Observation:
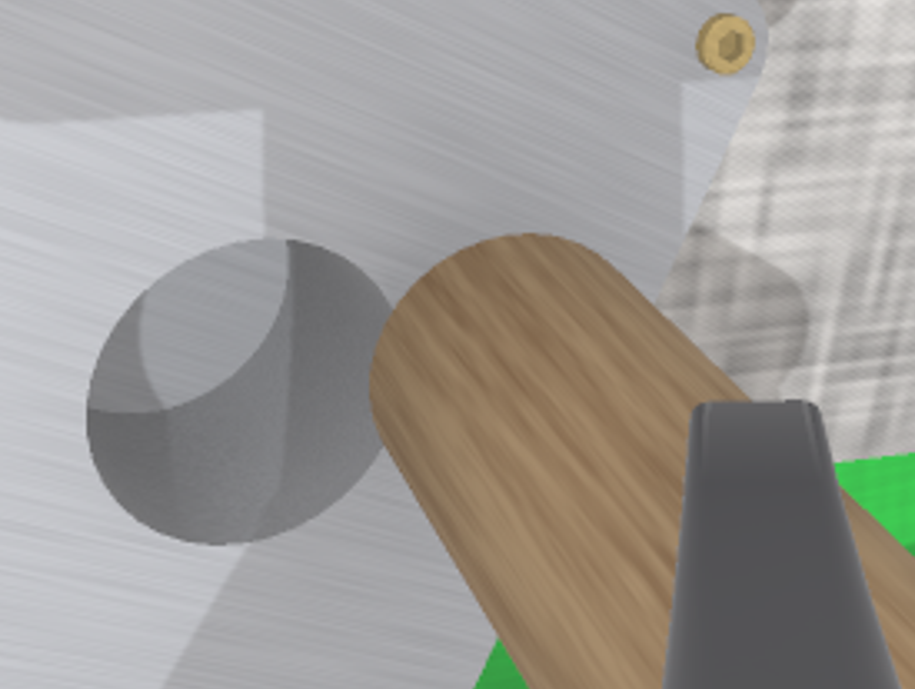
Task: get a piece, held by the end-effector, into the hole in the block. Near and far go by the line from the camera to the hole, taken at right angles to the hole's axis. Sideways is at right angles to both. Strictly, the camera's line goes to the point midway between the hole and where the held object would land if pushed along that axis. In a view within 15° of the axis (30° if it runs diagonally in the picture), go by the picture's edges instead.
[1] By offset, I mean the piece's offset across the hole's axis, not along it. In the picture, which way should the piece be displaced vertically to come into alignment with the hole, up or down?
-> Down
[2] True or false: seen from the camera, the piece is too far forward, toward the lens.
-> False
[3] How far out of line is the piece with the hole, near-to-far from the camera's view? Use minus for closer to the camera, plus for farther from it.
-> +12 mm
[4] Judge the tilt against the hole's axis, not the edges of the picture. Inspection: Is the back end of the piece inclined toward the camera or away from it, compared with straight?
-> The back end is inclined 4° toward the camera.
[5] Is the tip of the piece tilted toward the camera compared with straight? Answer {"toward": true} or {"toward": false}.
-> {"toward": false}
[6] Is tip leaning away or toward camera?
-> away
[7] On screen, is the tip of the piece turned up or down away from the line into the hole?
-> up
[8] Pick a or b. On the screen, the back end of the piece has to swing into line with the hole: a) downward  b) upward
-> b
